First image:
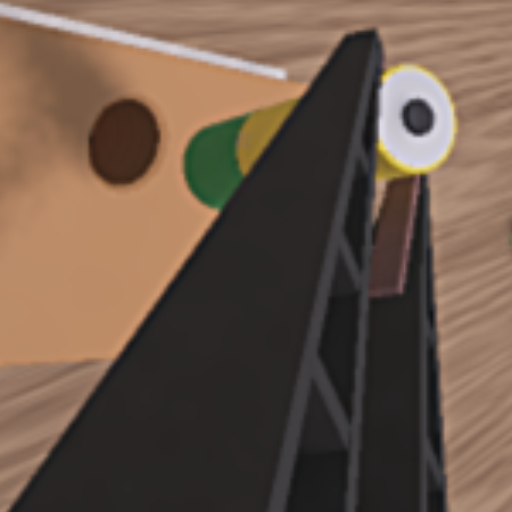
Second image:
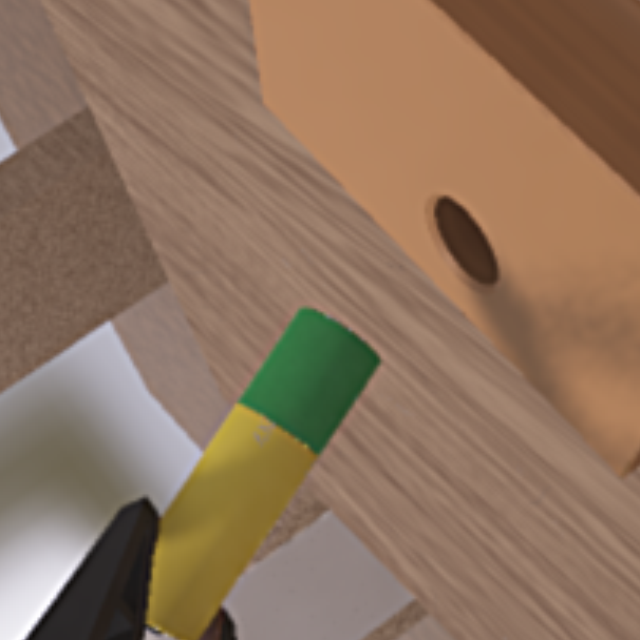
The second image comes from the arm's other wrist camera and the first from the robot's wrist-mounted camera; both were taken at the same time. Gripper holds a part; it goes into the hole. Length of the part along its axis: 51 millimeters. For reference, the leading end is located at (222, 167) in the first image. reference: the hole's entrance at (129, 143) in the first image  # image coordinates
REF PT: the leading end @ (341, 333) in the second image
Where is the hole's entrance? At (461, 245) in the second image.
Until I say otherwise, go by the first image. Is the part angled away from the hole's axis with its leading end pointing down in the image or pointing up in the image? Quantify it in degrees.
13 degrees down
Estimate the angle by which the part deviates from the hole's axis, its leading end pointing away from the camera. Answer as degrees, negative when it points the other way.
18
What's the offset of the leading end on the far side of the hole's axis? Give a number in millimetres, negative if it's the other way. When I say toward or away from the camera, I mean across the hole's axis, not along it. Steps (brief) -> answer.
The first image: leading end at (222, 167), hole at (129, 143)
The second image: leading end at (341, 333), hole at (461, 245)
Let g be the gap along the axis, d the offset away from the first image's camera, and s the offset downward in the first image
s ≈ 1.1 mm
In the first image it looks 14.7 mm out along the axis: 0.66 g + 0.75 d = 14.7
In the second image it looks 0.6 mm across the axis (down is positive): -0.92 d - 0.4 s = 0.6
Solving: g = 23.6 mm, d = -1.1 mm
Final answer: -1.1
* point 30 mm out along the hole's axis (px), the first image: (258, 167)
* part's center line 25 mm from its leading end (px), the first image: (308, 145)
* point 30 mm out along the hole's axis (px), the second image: (302, 356)
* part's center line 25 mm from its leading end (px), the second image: (247, 476)
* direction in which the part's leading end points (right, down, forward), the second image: [0.55, -0.84, 0.01]
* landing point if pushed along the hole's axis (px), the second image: (467, 246)
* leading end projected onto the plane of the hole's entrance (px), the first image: (122, 148)
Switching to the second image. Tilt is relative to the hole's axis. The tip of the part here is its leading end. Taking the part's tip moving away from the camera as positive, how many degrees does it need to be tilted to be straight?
5°
